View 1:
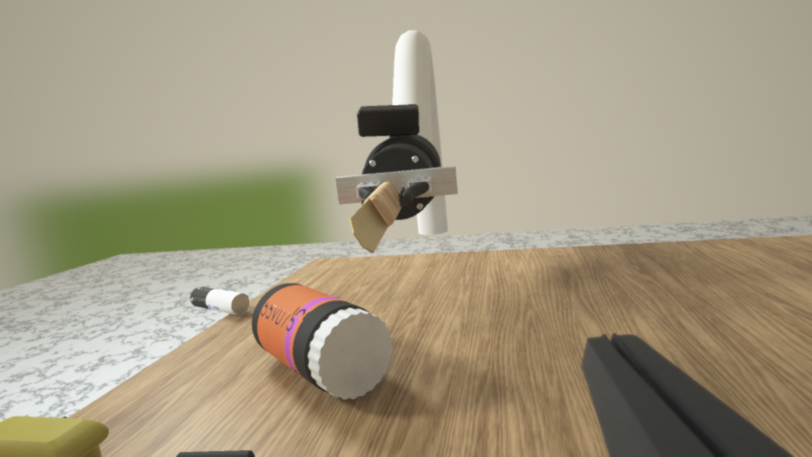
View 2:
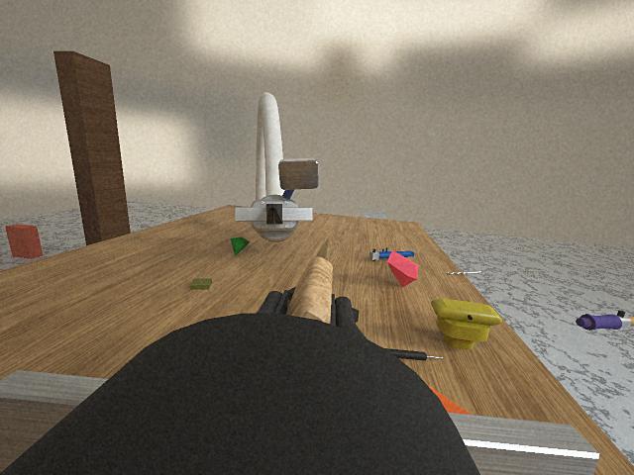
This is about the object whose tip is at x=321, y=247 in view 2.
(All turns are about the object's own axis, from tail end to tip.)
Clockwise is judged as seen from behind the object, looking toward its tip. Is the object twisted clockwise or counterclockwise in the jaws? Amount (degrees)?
clockwise, 27°
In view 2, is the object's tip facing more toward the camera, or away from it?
away
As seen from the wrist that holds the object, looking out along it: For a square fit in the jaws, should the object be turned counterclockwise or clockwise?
counterclockwise
